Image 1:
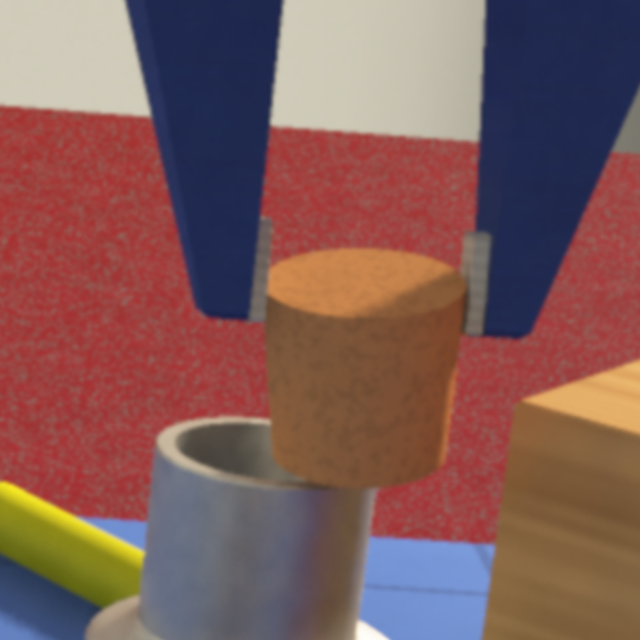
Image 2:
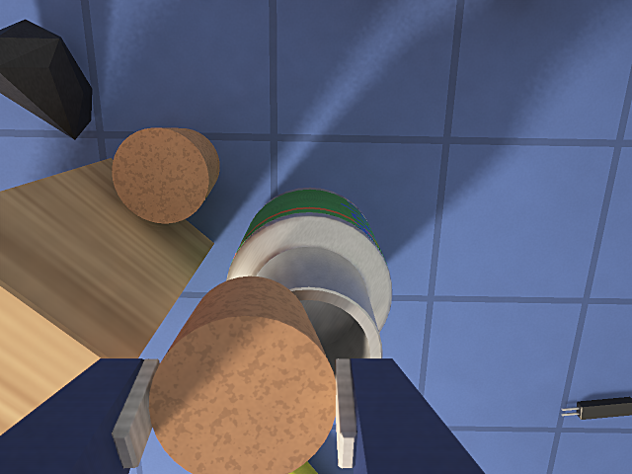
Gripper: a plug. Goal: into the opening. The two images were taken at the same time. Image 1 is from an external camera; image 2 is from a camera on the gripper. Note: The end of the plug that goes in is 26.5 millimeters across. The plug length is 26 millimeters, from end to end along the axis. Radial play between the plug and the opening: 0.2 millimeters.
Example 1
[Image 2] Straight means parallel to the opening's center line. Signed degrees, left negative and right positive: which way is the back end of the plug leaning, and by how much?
+5.3°
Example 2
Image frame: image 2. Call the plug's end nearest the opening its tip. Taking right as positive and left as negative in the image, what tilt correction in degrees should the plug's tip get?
5.3°
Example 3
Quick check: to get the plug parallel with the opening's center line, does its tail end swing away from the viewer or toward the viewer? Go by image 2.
away
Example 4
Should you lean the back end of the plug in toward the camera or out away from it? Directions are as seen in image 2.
away
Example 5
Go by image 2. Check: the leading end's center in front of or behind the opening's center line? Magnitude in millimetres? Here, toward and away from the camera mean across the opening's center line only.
in front, 6 mm
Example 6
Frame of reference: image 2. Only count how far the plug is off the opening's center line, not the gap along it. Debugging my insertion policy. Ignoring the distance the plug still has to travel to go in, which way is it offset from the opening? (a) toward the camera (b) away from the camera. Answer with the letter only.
a
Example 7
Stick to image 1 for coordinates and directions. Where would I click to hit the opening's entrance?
x=266, y=450
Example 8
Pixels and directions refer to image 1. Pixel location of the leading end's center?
x=358, y=453
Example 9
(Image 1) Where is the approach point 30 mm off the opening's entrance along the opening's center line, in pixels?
x=289, y=249
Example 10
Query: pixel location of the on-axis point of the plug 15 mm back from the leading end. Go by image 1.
x=361, y=354
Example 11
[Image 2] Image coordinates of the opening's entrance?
x=308, y=356
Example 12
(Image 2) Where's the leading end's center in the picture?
x=250, y=333
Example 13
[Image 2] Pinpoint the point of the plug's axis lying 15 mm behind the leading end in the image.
x=247, y=368
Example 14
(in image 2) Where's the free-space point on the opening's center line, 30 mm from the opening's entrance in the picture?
x=306, y=465
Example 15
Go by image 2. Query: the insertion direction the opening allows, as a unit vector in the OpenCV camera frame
[0.00, -0.29, 0.96]
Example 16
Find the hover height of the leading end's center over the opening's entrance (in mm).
3 mm
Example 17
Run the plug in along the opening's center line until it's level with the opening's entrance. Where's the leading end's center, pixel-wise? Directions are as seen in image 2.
x=251, y=326
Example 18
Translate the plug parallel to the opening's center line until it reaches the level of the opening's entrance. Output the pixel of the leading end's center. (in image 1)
x=355, y=472
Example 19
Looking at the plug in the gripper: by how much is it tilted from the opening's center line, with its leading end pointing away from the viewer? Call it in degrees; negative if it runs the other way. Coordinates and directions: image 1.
6.4
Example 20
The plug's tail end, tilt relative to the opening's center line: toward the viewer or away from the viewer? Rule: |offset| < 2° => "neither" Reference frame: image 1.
toward
